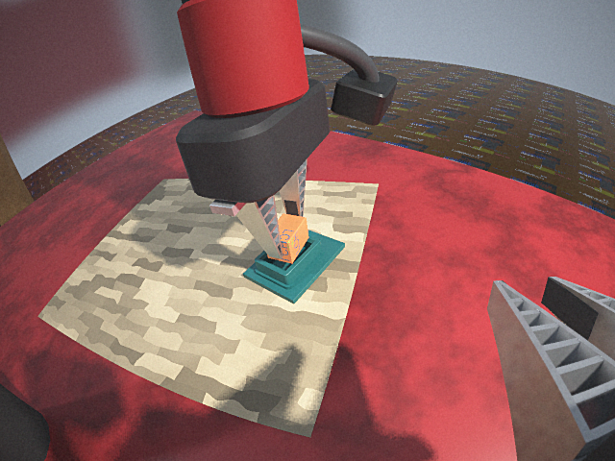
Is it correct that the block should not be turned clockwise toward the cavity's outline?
No
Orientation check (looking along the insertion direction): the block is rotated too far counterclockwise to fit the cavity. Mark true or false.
True
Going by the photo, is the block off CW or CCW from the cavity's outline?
It's off 14° CCW.
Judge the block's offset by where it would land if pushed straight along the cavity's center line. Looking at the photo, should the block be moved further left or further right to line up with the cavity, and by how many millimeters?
Further left, 1.4 mm
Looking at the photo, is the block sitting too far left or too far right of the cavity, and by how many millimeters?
Too far right, 1.4 mm
